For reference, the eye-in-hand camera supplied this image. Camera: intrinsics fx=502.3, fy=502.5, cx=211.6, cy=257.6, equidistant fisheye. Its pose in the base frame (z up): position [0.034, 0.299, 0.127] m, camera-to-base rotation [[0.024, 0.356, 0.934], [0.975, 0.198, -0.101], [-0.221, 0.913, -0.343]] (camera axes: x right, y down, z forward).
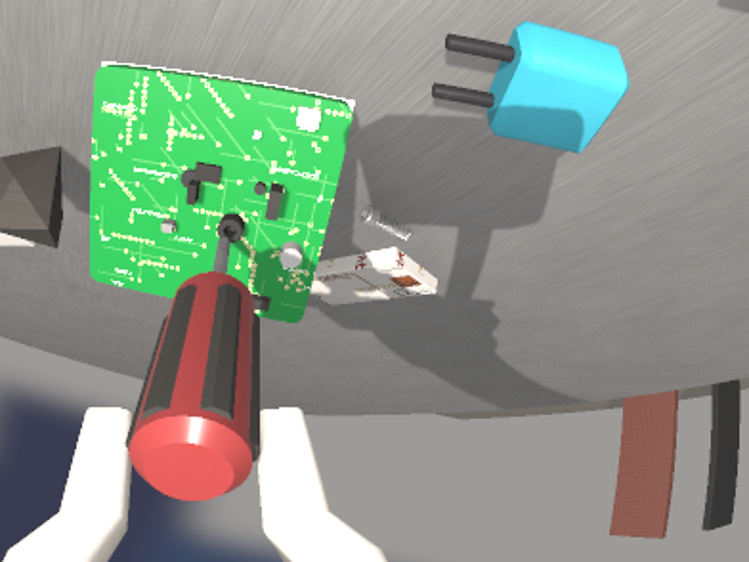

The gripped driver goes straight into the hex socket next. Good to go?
Not yet. Swing the gripped driver's back end 4.6° left and 5.3° farther from the camera, pivoting on its tip. Twist it 5.0° clockwise, as seen from its back end. Shift the gripped driver 0.6 mm right and 3.0 mm closer to the camera. Then push it straight in.
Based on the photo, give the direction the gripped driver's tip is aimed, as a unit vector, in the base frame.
[0.70, -0.09, -0.71]
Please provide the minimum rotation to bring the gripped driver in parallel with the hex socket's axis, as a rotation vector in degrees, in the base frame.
[4, 4, 3]
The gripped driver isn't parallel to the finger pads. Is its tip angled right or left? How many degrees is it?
Right, 6.3°
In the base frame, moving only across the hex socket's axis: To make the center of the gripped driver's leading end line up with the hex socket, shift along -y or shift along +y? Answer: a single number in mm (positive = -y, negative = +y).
-1.1
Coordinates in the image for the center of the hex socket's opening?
(229, 231)
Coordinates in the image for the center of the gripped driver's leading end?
(224, 241)
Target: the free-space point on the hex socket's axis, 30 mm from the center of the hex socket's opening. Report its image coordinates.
(213, 277)
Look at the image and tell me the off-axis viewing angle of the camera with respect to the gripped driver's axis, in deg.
23.2°
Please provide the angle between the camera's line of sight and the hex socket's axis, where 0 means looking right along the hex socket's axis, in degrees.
26.8°
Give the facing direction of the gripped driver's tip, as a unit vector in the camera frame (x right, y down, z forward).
[0.08, -0.42, 0.90]
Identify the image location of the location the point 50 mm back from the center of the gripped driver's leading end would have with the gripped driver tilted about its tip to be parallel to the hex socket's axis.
(191, 331)
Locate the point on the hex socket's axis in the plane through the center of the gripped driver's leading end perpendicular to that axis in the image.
(228, 234)
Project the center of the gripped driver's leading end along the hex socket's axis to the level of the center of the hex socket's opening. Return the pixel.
(225, 238)
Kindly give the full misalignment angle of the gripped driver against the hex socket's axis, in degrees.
7.0°
